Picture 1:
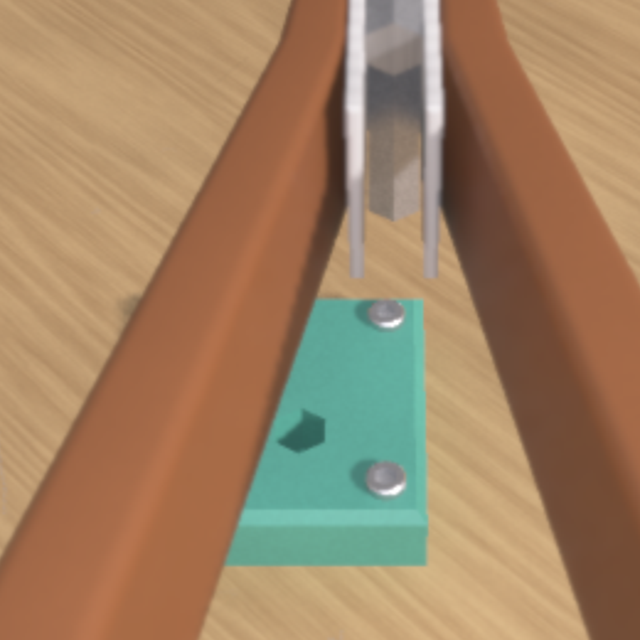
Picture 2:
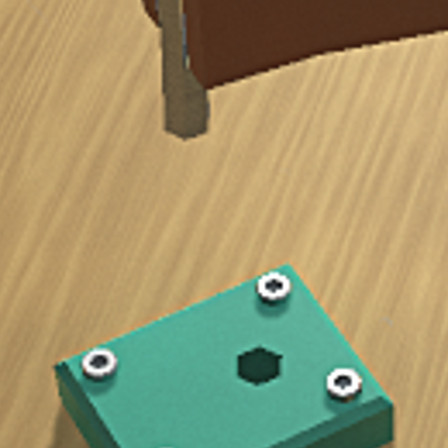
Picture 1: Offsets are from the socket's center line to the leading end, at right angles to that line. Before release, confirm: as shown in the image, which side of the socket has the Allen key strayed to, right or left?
Right

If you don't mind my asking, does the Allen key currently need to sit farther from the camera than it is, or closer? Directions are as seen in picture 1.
closer

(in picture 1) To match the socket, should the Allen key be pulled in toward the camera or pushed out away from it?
Pulled in

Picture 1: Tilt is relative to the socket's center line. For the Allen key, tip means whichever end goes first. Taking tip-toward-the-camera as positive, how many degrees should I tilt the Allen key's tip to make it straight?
4 degrees
